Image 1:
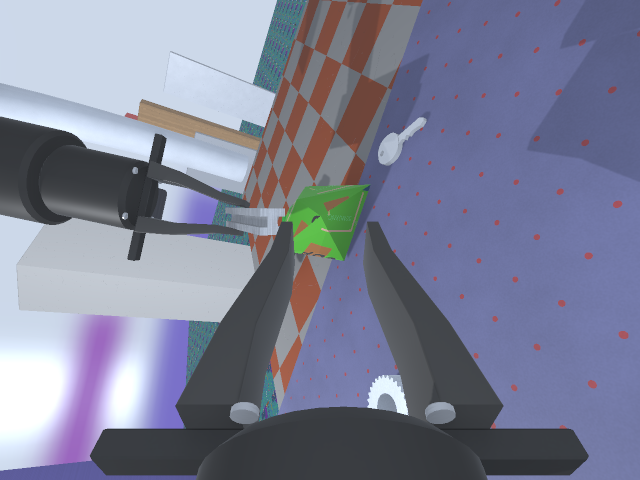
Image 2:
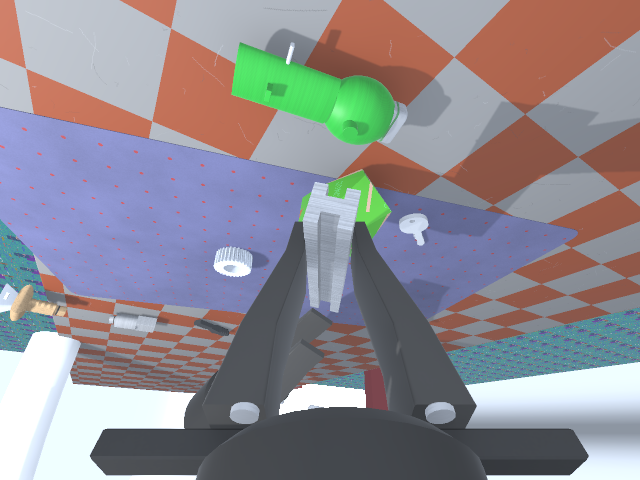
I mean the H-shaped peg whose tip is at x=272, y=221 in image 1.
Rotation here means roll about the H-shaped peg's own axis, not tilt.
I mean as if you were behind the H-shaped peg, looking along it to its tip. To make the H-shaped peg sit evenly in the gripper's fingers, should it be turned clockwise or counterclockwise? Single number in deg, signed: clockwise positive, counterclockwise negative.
-14
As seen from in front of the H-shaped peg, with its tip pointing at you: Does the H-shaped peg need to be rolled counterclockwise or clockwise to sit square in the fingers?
Clockwise
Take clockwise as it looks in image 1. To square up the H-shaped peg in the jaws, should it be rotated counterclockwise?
No
